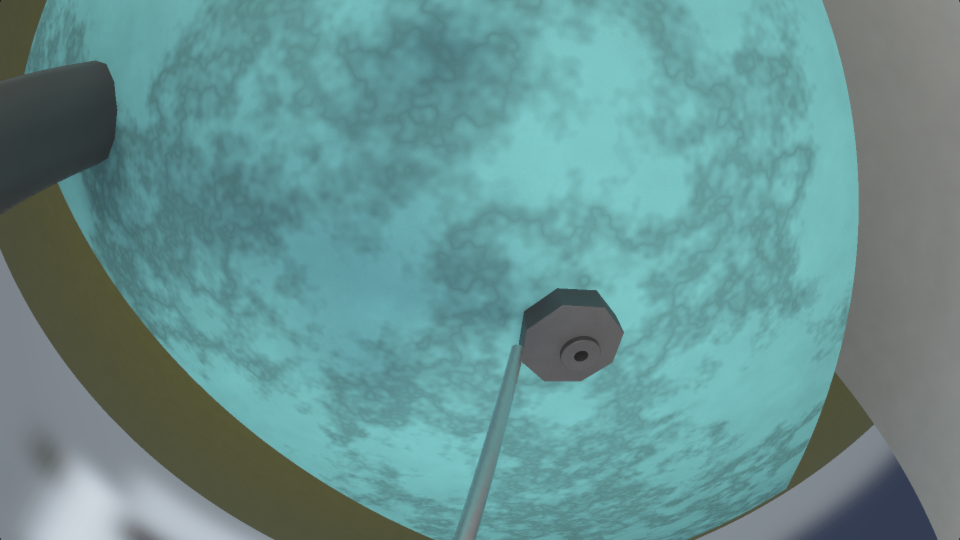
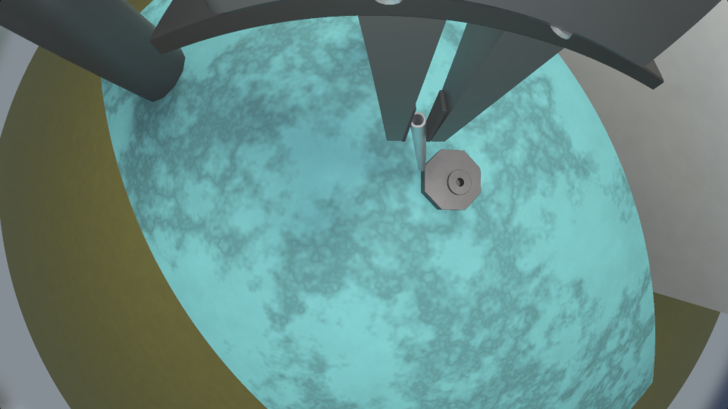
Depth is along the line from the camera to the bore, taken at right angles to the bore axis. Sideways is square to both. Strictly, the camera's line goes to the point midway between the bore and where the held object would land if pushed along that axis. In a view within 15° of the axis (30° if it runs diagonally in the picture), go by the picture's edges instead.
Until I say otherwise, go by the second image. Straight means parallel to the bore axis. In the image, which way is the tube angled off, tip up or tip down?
Tip down
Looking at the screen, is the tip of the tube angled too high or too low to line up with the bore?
Too low
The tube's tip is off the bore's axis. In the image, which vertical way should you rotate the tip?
Up
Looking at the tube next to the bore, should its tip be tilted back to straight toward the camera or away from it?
Its tip should be tilted back toward the camera.
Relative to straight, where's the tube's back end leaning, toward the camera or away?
It's leaning toward the camera.
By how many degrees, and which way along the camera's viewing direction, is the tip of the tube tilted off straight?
11.7° away from the camera
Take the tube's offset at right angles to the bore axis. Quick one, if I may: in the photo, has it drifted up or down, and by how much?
Up, 23.1 mm
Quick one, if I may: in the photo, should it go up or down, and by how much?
Down, 23.1 mm
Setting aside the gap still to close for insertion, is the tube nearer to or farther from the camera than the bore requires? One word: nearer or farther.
nearer
